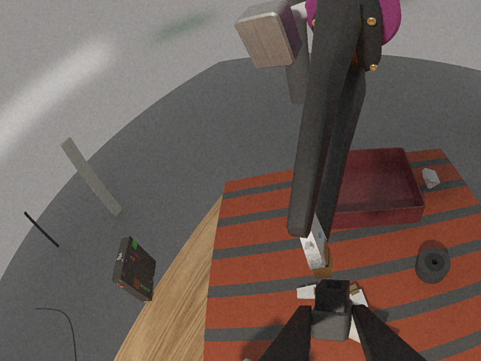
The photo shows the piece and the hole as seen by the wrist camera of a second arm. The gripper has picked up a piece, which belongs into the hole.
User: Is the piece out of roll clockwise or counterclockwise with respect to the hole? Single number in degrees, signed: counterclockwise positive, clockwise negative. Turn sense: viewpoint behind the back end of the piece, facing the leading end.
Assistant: 4
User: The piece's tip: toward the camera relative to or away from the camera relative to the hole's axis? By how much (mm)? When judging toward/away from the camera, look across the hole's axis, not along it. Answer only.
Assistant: Toward, 10.5 mm
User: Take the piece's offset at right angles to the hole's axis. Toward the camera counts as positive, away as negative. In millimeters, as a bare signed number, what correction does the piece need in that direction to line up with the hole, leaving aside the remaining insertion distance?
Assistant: -10.5
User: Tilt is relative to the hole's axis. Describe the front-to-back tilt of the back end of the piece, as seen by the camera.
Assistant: Leaning toward the camera
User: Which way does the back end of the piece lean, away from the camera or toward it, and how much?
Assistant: Toward the camera, 31 degrees.
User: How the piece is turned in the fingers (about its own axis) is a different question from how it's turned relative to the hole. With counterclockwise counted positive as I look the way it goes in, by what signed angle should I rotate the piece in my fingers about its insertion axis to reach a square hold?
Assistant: 7°
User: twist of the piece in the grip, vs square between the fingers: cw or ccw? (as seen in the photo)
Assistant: cw
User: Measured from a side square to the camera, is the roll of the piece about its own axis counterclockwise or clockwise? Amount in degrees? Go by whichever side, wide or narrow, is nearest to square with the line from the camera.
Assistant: Clockwise, 17°
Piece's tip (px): (324, 269)
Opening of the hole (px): (333, 284)
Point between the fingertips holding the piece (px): (308, 245)
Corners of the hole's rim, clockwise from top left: (326, 280), (343, 281), (340, 288), (322, 287)
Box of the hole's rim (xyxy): [322, 280, 343, 288]
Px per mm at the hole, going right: 2.2
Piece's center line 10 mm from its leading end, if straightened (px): (325, 245)
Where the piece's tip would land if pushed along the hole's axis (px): (324, 291)
